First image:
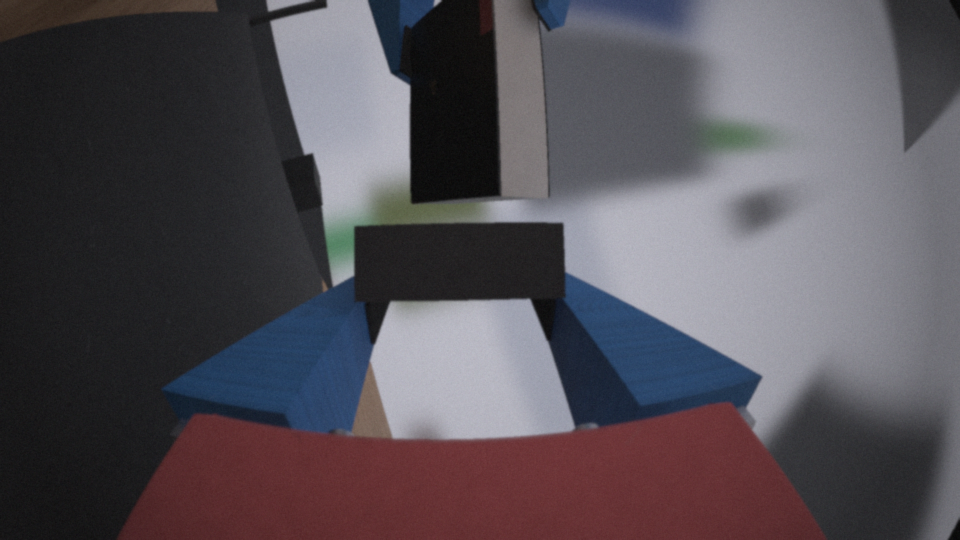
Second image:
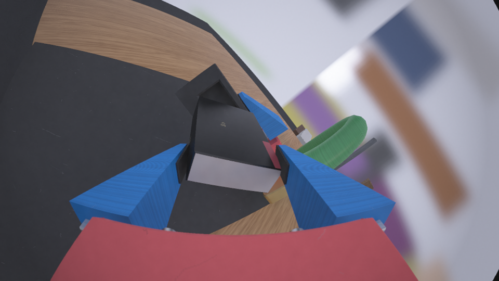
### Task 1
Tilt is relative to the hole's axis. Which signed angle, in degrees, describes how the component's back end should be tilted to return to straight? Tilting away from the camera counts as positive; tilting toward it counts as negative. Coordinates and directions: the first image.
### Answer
+10°
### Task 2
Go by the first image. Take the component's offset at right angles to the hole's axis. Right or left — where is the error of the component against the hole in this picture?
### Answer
Left
